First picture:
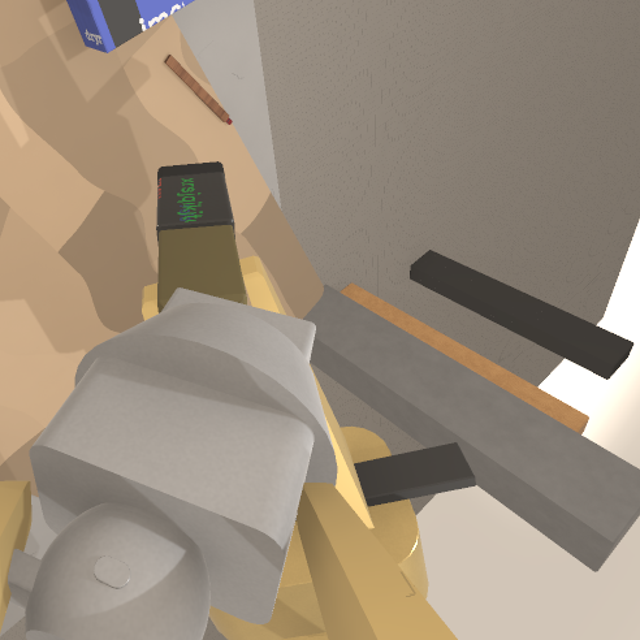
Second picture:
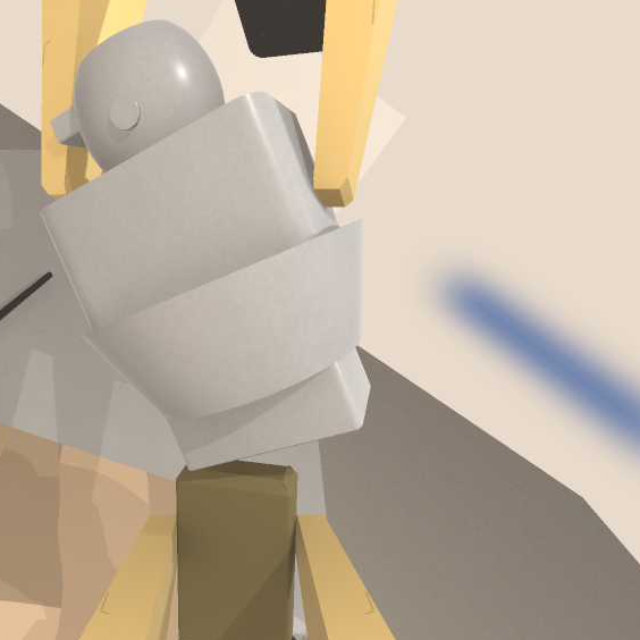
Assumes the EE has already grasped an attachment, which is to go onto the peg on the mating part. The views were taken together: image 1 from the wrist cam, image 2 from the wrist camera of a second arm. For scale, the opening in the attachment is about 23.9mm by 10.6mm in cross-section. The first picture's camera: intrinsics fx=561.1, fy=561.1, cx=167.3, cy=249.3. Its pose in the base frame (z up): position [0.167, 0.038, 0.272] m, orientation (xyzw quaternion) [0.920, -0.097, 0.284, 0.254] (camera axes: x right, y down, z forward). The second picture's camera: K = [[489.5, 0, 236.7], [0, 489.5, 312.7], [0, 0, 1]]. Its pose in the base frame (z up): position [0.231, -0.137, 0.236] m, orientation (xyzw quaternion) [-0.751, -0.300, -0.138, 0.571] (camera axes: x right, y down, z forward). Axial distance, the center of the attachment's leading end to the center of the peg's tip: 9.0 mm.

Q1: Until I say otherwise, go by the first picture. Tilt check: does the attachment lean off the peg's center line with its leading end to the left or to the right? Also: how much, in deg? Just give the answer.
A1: 23 degrees right
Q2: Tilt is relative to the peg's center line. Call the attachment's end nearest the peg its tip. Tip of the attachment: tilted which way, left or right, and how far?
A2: 23° to the right
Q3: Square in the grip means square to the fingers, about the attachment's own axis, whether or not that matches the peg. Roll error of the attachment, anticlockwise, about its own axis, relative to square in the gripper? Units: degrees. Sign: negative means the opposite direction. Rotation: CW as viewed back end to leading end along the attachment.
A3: 1
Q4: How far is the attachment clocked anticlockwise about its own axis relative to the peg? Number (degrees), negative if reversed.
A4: -6
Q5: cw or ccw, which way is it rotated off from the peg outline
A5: cw
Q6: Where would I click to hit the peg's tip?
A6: [203, 316]
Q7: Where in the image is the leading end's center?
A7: [240, 335]
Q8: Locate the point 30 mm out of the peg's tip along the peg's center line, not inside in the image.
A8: [211, 405]
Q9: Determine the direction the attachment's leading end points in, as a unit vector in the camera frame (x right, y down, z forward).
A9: [0.39, -0.52, 0.76]
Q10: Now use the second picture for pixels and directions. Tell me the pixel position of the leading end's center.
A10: [282, 427]
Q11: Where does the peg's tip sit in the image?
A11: [237, 467]
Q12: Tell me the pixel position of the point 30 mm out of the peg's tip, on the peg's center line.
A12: [238, 317]
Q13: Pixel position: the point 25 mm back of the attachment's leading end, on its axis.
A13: [231, 306]
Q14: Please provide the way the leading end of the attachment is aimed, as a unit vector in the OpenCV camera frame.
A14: [0.38, 0.92, 0.08]
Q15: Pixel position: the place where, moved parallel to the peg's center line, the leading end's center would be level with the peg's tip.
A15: [281, 471]
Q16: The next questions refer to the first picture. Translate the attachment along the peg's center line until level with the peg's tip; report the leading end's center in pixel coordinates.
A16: [236, 312]
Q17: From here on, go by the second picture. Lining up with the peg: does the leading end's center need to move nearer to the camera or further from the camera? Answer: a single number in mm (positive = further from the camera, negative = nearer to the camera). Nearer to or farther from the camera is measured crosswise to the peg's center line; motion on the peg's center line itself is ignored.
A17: 1
